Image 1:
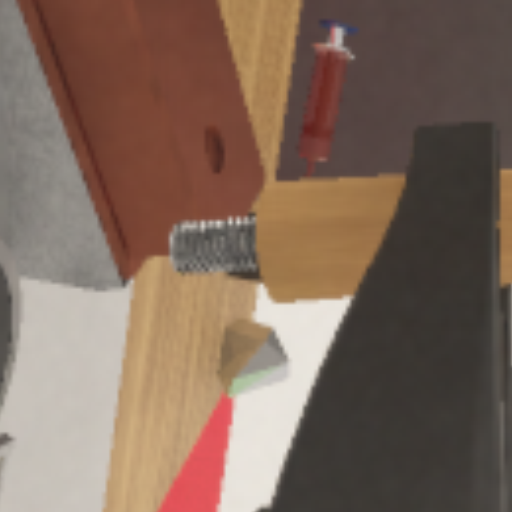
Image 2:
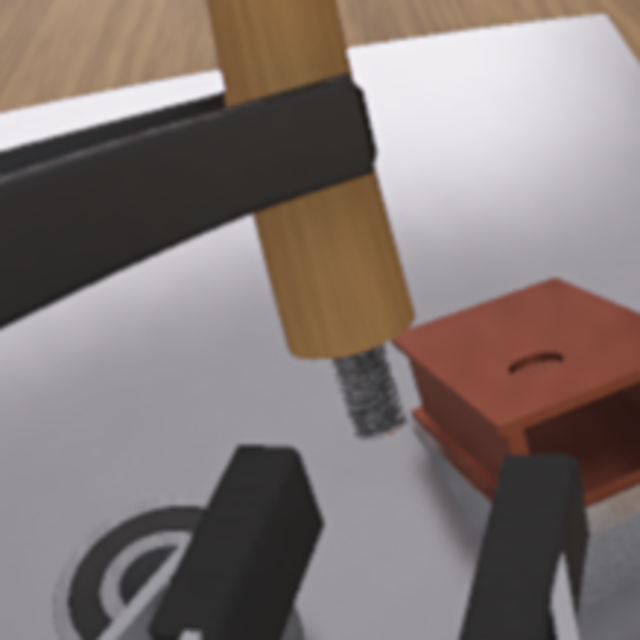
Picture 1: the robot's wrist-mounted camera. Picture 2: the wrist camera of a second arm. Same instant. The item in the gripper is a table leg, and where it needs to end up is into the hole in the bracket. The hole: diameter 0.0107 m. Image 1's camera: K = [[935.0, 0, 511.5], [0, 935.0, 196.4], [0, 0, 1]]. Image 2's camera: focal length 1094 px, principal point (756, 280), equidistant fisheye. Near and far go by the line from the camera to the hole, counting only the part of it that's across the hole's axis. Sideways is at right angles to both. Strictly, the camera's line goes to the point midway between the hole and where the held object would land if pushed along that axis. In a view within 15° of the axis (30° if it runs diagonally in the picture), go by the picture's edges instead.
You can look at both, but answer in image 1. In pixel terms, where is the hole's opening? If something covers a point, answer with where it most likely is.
(214, 148)
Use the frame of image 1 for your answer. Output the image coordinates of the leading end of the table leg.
(178, 248)
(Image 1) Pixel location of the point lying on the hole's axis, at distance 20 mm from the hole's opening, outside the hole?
(306, 138)
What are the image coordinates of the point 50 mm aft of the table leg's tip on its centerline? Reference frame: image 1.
(448, 230)
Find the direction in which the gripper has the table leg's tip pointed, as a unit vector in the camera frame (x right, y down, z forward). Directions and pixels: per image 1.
[-1.00, 0.07, 0.04]
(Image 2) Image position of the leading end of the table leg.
(380, 427)
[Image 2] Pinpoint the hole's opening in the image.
(535, 363)
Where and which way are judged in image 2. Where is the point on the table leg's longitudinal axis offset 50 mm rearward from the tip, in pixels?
(303, 145)
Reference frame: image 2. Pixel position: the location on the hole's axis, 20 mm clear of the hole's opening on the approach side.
(510, 262)
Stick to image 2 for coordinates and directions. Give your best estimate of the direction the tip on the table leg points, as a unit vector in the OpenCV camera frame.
[0.14, 0.93, 0.35]
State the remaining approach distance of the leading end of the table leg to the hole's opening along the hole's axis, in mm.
1.5 mm
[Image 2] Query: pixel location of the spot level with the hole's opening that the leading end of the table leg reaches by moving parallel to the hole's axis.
(382, 434)
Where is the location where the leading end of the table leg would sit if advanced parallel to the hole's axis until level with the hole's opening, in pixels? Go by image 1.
(171, 249)
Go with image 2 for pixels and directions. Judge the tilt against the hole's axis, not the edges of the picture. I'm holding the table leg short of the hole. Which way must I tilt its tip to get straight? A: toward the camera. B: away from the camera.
A
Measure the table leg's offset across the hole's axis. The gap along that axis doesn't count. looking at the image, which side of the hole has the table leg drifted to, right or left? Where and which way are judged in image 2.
left
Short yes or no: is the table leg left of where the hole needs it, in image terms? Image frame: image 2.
Yes
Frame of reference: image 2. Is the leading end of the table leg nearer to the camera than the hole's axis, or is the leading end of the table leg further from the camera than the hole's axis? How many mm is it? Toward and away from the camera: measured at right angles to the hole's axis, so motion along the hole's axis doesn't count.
Nearer, 13.4 mm
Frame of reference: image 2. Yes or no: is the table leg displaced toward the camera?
Yes
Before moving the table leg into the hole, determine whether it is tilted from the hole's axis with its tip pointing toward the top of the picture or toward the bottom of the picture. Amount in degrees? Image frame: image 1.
Up, 2.1 degrees
